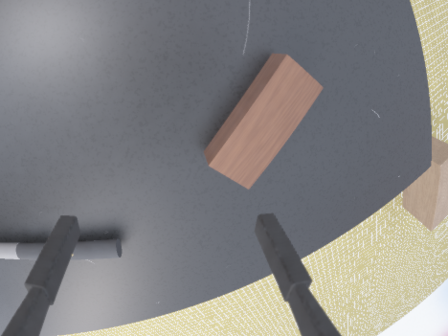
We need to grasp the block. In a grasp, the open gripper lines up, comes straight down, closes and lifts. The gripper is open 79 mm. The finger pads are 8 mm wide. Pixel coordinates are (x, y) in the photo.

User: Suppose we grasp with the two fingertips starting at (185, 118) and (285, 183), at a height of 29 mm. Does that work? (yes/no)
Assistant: no
